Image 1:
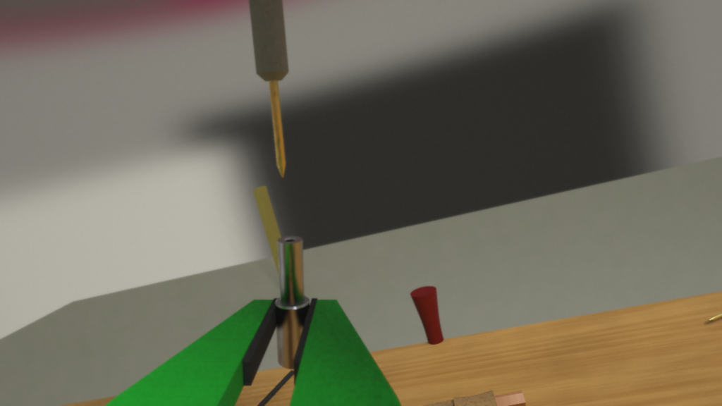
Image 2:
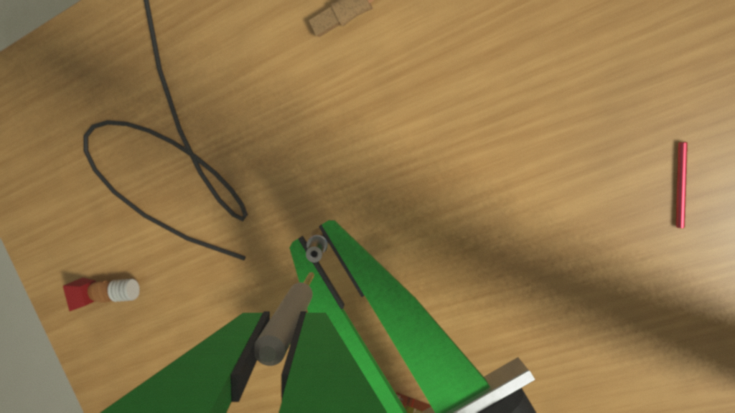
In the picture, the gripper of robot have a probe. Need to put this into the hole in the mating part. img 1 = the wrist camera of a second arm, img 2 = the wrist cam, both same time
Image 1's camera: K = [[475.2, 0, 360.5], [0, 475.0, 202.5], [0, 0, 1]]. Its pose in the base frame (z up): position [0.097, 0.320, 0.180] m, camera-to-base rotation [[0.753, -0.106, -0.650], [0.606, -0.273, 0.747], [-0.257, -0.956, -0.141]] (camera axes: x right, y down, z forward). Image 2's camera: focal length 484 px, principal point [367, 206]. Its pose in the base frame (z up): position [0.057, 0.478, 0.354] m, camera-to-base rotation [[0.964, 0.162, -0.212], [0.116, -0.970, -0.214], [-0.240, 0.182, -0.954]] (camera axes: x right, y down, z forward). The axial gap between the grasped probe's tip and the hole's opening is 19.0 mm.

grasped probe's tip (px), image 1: [282, 177]
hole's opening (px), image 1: [290, 239]
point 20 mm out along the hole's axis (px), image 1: [287, 171]
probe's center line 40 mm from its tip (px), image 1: [267, 23]
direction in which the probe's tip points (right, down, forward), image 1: [0.06, 0.98, 0.21]
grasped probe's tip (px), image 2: [312, 272]
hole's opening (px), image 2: [314, 254]
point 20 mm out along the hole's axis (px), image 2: [310, 265]
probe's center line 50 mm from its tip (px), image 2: [288, 316]
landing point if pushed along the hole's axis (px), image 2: [316, 261]
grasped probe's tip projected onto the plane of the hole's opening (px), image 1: [285, 243]
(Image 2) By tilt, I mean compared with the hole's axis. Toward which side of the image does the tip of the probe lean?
Right
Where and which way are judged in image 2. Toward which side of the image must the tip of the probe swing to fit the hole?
Left
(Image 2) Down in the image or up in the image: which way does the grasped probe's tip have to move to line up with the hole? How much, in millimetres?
up, 3.2 mm
